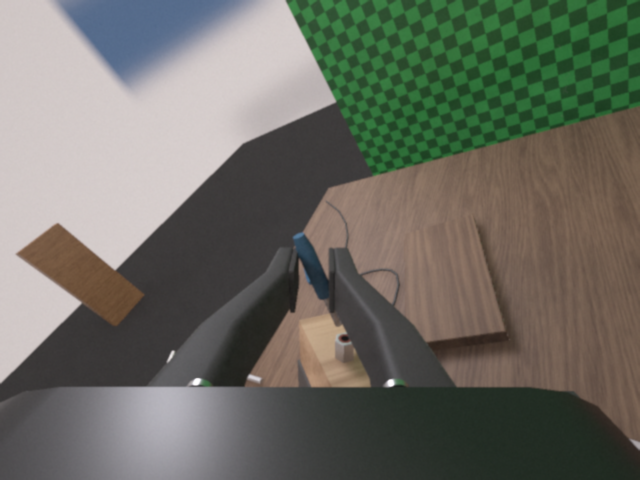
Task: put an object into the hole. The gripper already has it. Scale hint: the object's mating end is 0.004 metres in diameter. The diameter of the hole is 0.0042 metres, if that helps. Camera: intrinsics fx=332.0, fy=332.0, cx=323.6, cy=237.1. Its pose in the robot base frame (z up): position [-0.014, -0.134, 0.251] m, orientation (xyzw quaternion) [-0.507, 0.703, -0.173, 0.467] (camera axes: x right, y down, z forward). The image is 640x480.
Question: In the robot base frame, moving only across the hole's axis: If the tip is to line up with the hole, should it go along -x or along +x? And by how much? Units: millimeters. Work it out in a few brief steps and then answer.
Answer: Move right ≈ 2.9 mm, along [-0.12, -0.88, -0.47]
Move to the far side ≈ 0.7 mm, along [0.98, -0.01, -0.22]
x: 2.9 × -0.12 + 0.7 × 0.98 = 0.3 mm
=> +x, 0.3 mm
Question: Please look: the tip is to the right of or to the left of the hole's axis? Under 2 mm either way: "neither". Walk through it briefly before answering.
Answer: Tip at (339, 324), hole at (345, 338)
Gap along the axis ≈ 8.5 mm
Pushed straight in, it lands at (339, 339)
Its miss has a component of 6.1 px left
Scale that way ≈ 2.08 px/mm
Offset = 6.1 / 2.08 = 2.9 mm
=> Left
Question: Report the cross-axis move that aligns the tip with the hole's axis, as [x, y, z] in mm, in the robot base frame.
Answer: [0.4, -2.6, -1.5]
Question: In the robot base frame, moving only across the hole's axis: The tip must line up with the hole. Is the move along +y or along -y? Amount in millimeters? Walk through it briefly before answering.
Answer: Move right ≈ 2.9 mm, along [-0.12, -0.88, -0.47]
Move to the far side ≈ 0.7 mm, along [0.98, -0.01, -0.22]
y: 2.9 × -0.88 + 0.7 × -0.01 = -2.6 mm
=> -y, 2.6 mm
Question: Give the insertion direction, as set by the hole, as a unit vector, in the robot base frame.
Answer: [-0.18, 0.48, -0.86]
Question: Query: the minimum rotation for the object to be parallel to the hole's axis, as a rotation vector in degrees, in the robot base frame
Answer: [21, 1, -4]
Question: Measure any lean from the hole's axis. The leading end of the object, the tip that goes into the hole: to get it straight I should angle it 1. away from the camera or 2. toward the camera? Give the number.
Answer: 2
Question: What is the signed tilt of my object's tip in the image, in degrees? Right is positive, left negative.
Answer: 21°
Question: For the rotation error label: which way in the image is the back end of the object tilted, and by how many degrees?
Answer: Left, 21°
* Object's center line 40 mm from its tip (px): (306, 253)
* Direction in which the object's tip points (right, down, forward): [0.36, 0.85, 0.37]
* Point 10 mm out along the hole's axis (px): (345, 321)
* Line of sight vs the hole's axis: 50°
